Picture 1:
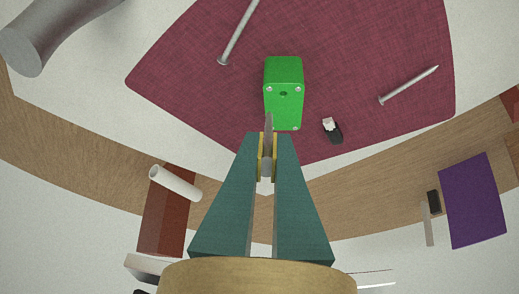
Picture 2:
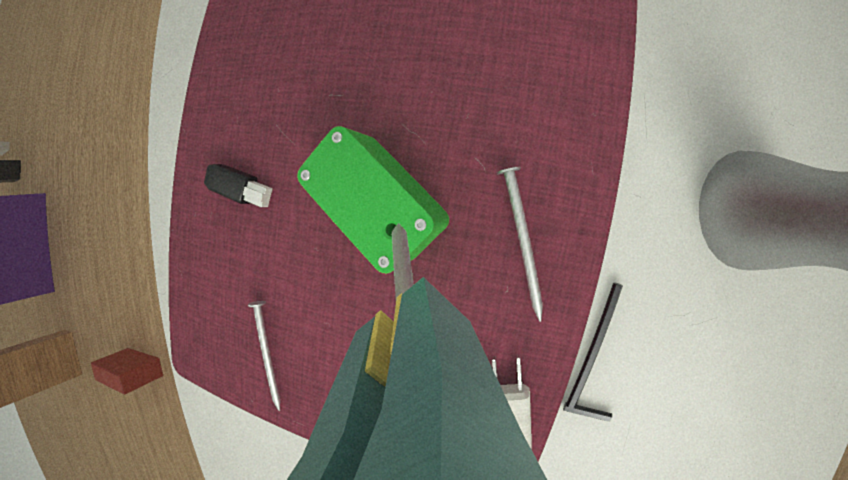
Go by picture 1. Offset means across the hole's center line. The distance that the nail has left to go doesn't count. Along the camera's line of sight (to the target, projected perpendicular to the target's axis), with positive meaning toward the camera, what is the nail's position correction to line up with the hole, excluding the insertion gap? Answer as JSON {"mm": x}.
{"mm": -4.3}

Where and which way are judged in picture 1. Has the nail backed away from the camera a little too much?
No

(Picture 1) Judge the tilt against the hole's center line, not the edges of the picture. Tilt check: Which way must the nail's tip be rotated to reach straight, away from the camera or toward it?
The tip must be rotated 29° toward the camera.

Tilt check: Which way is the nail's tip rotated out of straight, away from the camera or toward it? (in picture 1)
The tip is rotated 29° away from the camera.

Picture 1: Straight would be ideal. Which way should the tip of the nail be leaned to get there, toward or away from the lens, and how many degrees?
Toward the lens, 29°

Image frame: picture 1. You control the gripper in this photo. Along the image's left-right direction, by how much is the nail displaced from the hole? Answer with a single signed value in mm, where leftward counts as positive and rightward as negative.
+11.0 mm

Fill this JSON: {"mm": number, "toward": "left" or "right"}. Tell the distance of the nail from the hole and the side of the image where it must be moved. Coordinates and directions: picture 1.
{"mm": 11.0, "toward": "right"}

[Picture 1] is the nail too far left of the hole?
yes
